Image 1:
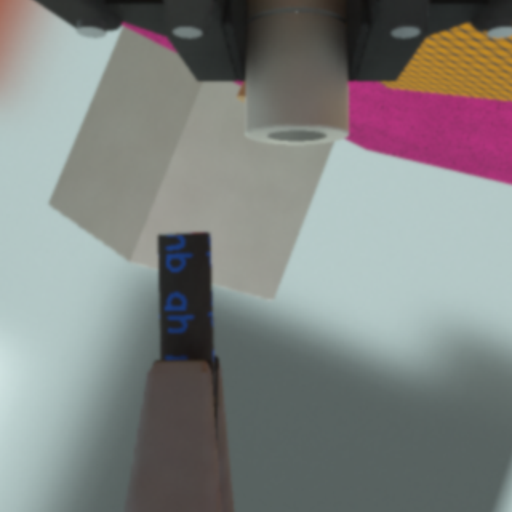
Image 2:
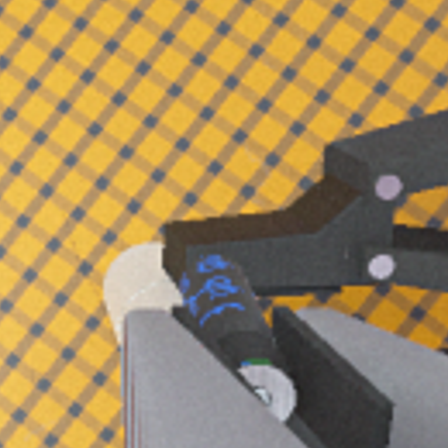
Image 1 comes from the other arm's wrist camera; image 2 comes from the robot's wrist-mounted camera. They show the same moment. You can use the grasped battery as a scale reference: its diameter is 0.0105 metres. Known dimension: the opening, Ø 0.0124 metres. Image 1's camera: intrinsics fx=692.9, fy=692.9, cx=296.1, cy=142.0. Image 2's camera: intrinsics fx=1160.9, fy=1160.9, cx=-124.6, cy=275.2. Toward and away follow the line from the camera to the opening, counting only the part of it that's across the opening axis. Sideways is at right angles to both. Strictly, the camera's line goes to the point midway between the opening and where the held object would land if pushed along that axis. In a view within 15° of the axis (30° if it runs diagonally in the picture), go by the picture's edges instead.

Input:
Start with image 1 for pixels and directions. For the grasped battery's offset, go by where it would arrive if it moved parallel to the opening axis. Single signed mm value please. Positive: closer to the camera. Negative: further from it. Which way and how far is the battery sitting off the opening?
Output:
-2.4
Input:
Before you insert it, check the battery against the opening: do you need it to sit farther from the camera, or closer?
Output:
Closer
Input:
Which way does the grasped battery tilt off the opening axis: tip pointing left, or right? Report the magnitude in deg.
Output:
3° left
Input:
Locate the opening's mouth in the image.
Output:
(297, 136)
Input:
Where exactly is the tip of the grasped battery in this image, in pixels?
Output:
(184, 232)
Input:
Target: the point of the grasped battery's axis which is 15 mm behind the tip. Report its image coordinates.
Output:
(186, 308)
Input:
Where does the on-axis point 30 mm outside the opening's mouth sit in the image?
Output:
(297, 286)
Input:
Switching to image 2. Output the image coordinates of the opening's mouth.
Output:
(190, 372)
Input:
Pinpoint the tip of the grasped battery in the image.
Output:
(212, 285)
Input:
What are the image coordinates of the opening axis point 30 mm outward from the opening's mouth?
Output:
(222, 440)
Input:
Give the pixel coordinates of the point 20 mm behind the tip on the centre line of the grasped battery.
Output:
(229, 330)
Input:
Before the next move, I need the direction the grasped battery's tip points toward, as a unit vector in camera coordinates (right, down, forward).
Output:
[0.14, -0.32, 0.94]
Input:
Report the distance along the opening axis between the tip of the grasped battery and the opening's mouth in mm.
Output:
19.4 mm
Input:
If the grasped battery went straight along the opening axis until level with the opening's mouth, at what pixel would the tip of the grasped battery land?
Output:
(191, 253)
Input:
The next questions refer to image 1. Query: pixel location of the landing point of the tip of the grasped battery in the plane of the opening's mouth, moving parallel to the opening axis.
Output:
(186, 137)
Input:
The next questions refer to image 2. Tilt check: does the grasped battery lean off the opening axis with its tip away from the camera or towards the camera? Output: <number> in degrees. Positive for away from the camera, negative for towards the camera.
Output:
0
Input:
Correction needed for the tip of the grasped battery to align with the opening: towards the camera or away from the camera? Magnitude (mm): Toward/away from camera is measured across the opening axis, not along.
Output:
20.2 mm away
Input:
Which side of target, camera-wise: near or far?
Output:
Near.
